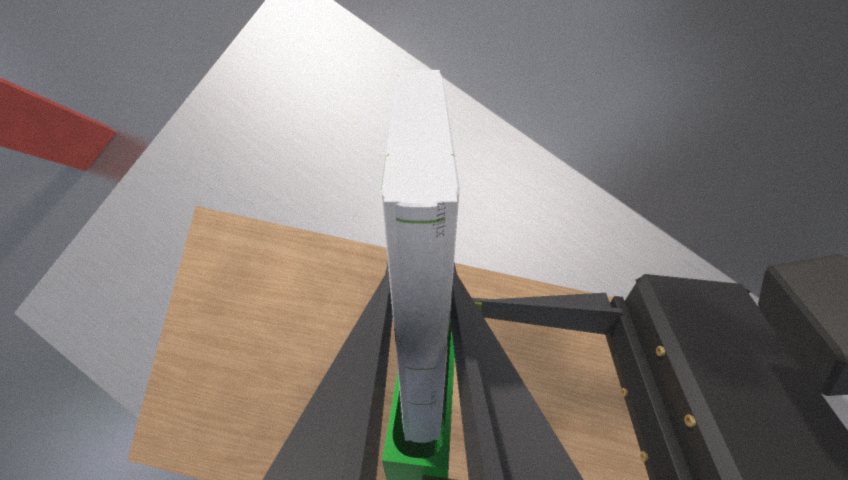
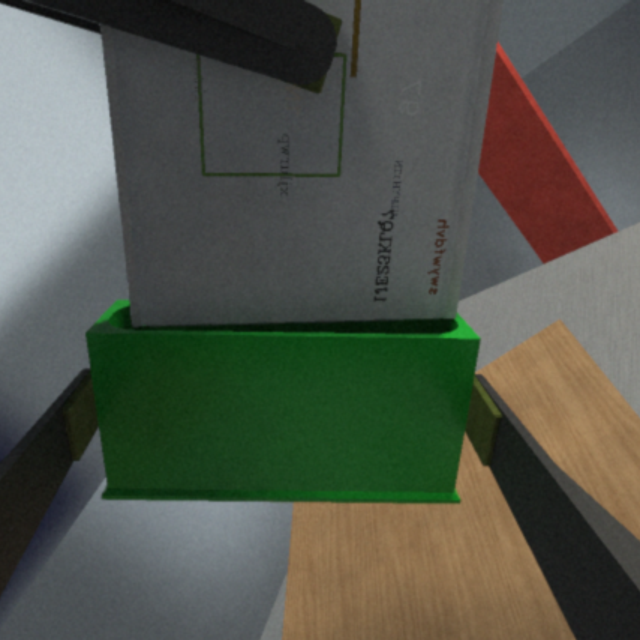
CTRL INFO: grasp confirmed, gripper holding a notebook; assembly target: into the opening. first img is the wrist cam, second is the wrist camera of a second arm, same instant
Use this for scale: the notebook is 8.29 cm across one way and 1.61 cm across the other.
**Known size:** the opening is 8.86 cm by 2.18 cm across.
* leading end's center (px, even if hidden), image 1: (421, 352)
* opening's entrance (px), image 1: (427, 358)
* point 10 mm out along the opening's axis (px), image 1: (427, 347)
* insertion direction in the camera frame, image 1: [0.00, 0.74, 0.67]
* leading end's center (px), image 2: (294, 313)
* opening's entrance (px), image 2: (283, 317)
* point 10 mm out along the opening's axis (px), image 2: (284, 279)
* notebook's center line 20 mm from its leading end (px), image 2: (295, 236)
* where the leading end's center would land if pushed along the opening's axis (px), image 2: (294, 313)
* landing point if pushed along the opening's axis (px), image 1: (421, 353)

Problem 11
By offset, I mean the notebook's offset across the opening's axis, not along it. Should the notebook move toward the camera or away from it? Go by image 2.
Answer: toward

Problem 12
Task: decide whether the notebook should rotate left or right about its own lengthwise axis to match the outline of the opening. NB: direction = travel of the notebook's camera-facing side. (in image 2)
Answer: left

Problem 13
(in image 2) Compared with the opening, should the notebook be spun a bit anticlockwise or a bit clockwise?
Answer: clockwise

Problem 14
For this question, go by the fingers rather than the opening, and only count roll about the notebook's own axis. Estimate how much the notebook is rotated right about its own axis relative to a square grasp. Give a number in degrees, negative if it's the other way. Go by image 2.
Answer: 0.0

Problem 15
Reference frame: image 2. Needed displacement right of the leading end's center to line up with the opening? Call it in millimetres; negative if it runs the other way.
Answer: -2.6

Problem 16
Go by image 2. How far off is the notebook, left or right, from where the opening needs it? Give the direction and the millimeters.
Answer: 2.6 mm right

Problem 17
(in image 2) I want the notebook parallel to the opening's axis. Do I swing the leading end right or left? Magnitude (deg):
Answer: 0.0°

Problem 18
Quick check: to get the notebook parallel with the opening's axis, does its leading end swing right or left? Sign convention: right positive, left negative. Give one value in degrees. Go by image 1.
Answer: 0.0
